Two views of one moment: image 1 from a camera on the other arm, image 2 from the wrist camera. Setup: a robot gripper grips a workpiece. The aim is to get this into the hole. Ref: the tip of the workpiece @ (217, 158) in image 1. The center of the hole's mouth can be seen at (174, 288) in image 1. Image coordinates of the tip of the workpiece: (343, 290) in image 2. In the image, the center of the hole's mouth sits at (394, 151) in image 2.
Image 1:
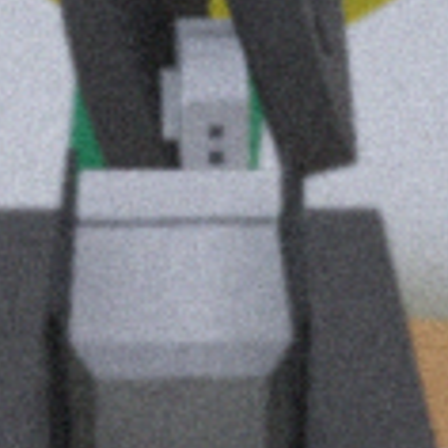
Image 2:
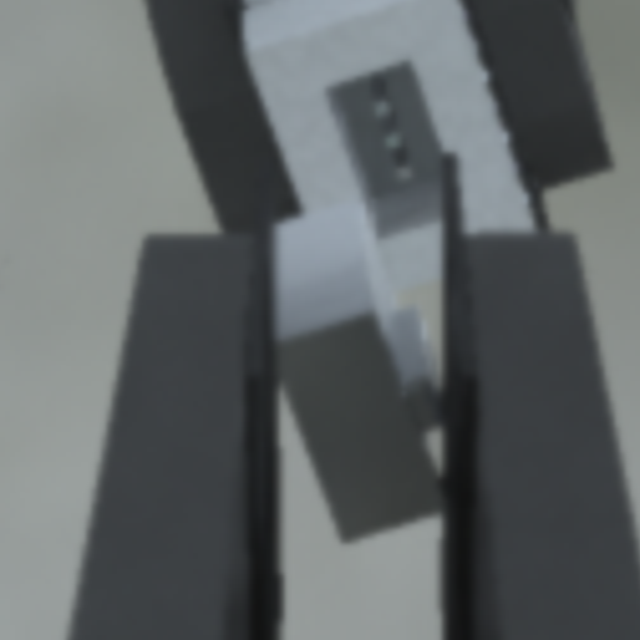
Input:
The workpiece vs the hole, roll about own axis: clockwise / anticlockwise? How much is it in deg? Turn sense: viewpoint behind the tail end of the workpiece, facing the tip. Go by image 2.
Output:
0°
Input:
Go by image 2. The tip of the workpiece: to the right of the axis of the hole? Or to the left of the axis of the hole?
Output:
Left
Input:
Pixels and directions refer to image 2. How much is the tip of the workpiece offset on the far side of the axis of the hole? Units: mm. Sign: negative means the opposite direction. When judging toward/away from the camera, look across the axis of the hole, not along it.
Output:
-0.5
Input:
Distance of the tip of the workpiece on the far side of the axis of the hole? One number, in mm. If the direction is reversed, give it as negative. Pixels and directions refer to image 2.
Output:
-0.5
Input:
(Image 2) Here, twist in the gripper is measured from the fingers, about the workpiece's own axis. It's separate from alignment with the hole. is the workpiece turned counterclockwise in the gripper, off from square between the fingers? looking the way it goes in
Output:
yes
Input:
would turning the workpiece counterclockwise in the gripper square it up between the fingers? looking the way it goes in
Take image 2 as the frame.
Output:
no
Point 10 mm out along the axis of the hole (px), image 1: (171, 223)
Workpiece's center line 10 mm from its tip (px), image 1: (212, 106)
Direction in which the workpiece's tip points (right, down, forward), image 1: [0.02, 0.38, -0.92]
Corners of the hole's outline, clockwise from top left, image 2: (323, 88), (411, 59), (464, 213), (378, 240)
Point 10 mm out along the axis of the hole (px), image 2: (405, 223)
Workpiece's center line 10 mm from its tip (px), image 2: (353, 381)
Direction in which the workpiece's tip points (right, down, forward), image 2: [-0.03, -0.38, 0.92]
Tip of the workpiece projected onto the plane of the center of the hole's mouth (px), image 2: (330, 150)
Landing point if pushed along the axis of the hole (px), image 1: (226, 271)
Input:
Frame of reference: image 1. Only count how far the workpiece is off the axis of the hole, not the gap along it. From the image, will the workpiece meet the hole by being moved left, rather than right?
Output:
Yes
